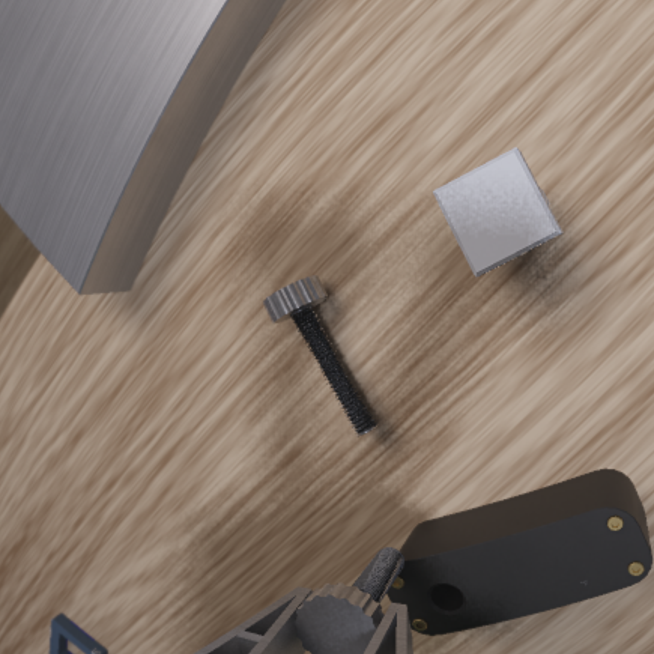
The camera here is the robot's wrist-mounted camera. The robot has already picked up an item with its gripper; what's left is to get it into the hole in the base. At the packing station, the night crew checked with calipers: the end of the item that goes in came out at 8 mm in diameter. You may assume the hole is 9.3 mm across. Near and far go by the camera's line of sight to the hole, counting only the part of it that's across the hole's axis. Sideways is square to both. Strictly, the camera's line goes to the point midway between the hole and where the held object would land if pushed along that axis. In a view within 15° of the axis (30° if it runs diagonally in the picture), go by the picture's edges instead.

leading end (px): [391, 559]
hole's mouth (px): [446, 599]
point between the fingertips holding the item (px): [354, 612]
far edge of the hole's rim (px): [440, 610]
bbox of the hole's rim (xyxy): [430, 586, 463, 612]
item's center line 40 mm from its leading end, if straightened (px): [341, 634]
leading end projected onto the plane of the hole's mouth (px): [393, 555]

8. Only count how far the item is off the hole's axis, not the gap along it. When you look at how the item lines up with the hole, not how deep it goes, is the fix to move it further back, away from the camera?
Yes

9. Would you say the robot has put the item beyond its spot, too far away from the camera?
No

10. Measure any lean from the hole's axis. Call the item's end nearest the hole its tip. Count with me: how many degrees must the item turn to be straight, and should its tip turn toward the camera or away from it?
8 degrees, toward the camera.
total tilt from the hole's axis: 8 deg
